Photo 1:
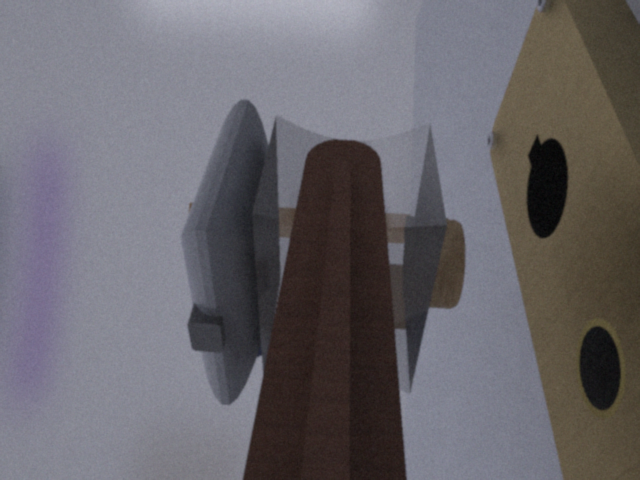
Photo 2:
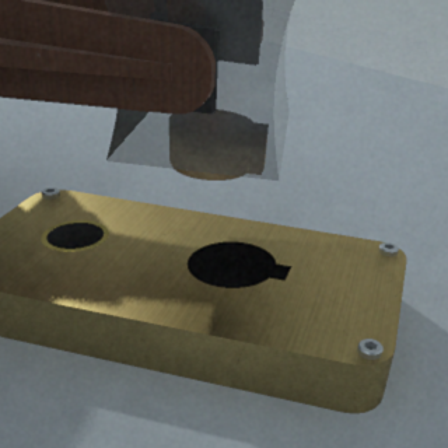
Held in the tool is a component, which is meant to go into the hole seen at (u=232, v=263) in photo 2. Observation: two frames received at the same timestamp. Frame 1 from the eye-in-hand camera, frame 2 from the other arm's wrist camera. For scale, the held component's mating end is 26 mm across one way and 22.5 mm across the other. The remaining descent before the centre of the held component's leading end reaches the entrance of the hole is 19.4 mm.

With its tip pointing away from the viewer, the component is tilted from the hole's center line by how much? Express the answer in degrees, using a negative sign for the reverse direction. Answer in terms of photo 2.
-1

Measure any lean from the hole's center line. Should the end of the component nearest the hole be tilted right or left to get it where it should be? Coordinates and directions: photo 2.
right

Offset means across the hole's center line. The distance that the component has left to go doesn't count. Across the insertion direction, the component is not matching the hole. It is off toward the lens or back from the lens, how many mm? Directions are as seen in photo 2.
Back from the lens, 19.6 mm.

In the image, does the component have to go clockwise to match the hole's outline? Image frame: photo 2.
Yes.

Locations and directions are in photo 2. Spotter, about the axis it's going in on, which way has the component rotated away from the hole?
Counterclockwise
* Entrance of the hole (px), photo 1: (545, 188)
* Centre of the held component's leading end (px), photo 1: (455, 264)
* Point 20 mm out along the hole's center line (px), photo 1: (463, 184)
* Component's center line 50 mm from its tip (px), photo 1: (258, 252)
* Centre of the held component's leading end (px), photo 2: (210, 165)
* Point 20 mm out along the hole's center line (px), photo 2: (232, 194)
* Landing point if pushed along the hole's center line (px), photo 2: (211, 228)
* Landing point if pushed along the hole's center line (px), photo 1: (532, 268)

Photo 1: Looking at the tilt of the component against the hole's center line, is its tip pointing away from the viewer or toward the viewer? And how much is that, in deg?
Toward, 3°

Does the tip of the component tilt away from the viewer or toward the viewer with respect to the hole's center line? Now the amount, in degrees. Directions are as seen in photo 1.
Toward, 3°
